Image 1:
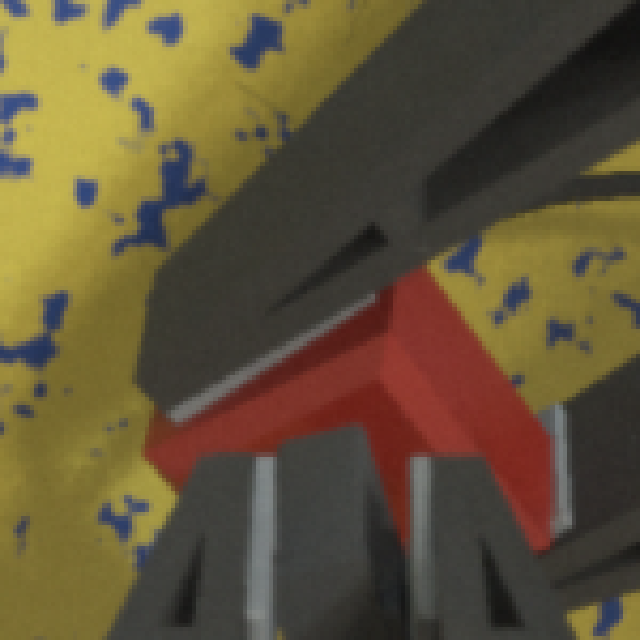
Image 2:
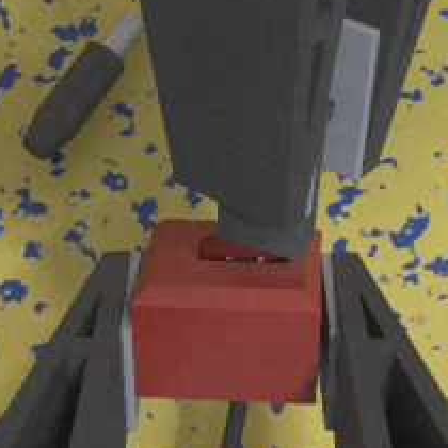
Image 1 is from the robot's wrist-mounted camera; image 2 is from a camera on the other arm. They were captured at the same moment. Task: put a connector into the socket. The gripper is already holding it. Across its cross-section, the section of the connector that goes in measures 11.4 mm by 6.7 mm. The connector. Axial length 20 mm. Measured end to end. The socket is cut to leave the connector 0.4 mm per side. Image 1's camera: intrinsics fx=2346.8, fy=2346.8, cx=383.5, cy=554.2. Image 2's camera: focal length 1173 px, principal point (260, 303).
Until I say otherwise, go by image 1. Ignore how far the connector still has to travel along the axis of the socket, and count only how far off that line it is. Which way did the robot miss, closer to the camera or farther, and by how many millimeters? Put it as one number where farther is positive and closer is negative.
-4.7 mm
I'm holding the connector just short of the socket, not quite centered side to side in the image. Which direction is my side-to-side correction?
Leftward.
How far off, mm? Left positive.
-1.1 mm
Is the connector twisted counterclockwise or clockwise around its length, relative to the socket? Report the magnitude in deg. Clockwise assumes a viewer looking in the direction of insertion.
18 degrees clockwise
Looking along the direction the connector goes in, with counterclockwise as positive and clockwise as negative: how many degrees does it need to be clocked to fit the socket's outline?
18°
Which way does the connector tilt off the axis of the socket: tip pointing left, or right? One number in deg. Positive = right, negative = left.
-4
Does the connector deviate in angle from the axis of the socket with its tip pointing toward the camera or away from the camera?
Away
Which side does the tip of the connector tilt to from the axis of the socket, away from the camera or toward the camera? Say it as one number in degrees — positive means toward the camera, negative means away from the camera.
-7
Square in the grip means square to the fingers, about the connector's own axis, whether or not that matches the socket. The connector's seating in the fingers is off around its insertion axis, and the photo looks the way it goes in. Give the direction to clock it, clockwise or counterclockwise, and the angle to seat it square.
clockwise, 16°
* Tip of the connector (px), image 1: (339, 493)
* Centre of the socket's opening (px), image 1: (322, 508)
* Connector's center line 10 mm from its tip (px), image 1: (339, 565)
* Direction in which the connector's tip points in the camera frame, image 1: [-0.01, -0.54, 0.84]
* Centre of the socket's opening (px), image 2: (244, 248)
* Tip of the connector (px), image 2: (265, 237)
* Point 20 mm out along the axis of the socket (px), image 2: (246, 106)
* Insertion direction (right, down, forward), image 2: [-0.02, 0.87, 0.50]
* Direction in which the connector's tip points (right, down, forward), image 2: [-0.06, 0.79, 0.61]
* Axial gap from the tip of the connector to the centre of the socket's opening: 3.7 mm
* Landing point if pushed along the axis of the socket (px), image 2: (264, 263)
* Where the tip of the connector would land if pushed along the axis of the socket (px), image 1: (343, 463)
